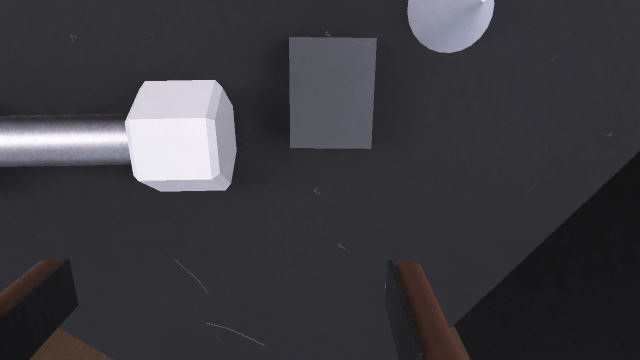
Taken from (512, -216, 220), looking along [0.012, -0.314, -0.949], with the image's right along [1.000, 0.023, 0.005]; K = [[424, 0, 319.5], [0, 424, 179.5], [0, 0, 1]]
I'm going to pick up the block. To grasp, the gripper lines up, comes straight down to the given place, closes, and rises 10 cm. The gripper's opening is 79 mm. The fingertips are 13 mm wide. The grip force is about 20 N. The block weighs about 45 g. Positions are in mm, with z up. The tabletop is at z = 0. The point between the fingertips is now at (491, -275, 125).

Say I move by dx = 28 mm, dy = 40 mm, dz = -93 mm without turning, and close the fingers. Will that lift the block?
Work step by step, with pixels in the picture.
Open fingertips: (242, 84) and (425, 85)
Their height above the table: 33 mm
Way in: clear.
Between the pads: nothing. They close 6 mm short of it.
Answer: No

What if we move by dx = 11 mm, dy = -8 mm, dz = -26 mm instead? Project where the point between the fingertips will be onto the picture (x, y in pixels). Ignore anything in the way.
(282, 260)

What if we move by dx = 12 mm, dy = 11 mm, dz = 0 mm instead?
(276, 245)

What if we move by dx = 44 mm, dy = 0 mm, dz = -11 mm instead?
(395, 264)

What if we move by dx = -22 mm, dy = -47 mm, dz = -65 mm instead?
(214, 293)
